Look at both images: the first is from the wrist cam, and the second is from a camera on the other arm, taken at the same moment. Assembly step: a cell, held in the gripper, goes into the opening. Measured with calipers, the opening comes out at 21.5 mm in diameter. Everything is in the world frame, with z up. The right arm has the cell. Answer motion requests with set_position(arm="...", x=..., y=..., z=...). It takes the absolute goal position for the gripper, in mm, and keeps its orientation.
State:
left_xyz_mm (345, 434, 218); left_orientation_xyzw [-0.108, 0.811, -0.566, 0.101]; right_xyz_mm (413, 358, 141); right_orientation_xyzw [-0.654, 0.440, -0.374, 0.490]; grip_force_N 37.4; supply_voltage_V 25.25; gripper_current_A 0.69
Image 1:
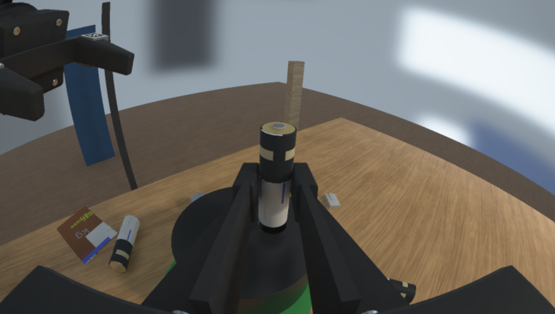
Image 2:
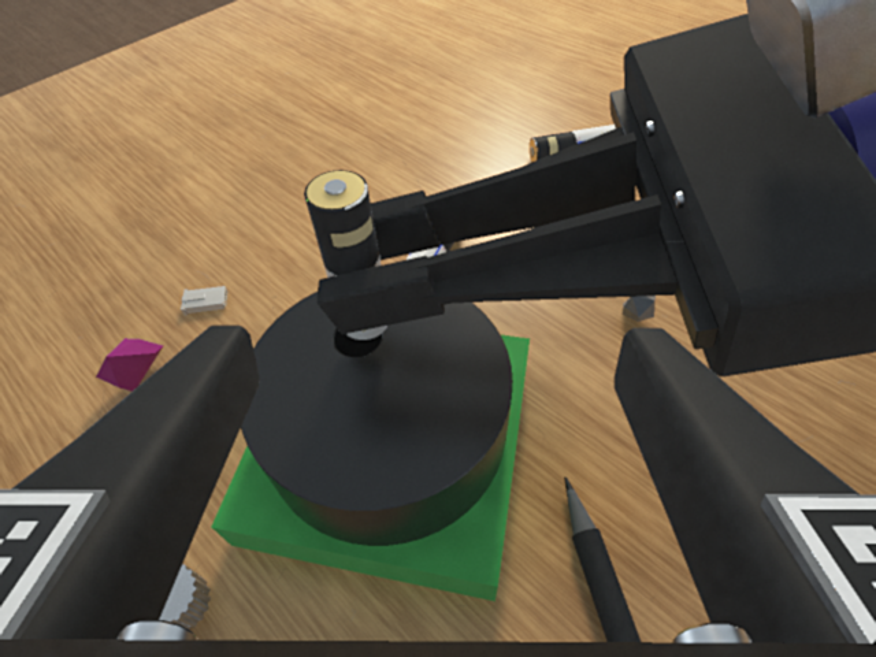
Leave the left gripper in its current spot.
set_position(arm="left", x=345, y=434, z=218)
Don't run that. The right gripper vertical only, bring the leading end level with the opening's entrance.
set_position(arm="right", x=413, y=358, z=129)
